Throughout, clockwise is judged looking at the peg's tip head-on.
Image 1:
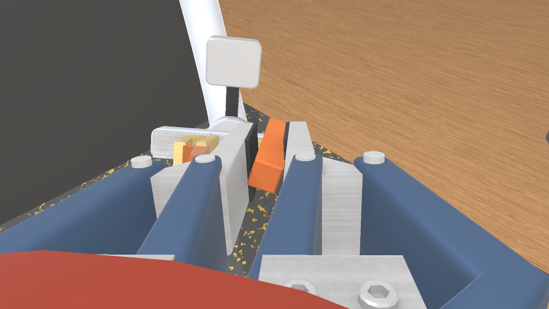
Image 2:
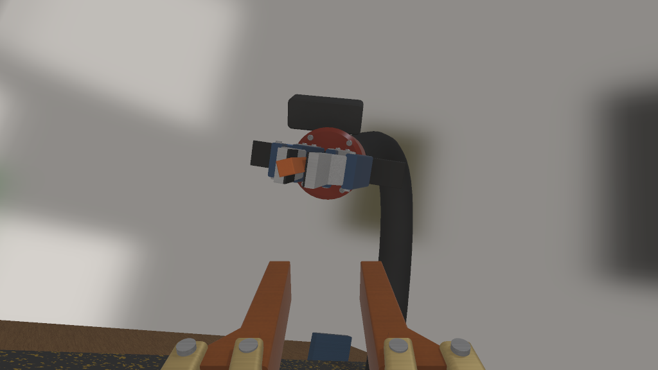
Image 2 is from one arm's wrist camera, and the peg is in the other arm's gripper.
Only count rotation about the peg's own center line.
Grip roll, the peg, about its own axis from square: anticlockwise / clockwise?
Anticlockwise

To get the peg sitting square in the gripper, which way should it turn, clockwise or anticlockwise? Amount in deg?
21 degrees clockwise
